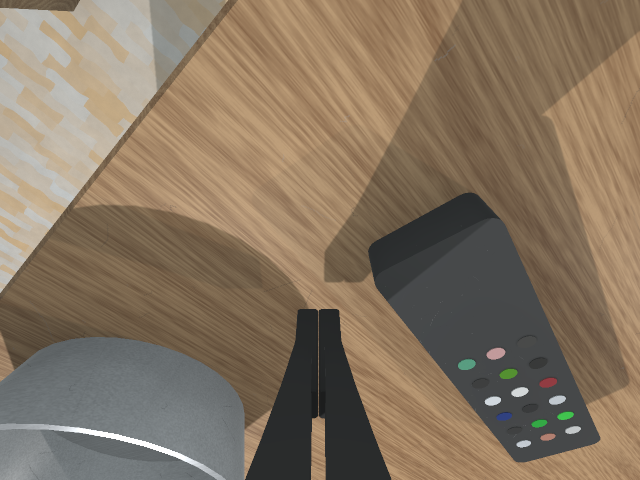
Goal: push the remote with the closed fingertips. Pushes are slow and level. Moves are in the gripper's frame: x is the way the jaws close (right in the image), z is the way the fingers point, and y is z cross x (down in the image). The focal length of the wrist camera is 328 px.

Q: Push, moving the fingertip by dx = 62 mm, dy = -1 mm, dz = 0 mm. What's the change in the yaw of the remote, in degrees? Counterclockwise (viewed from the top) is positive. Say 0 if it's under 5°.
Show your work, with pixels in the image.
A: The push goes from [318, 322] to [479, 320].
In the image, it goes mostly right.
The center of mass is at [501, 360]. Projected to the push's height, it's at [505, 368].
The push's line passes above the center of mass.
Pushing right, above the center of mass, turns it clockwise.
Answer: -20
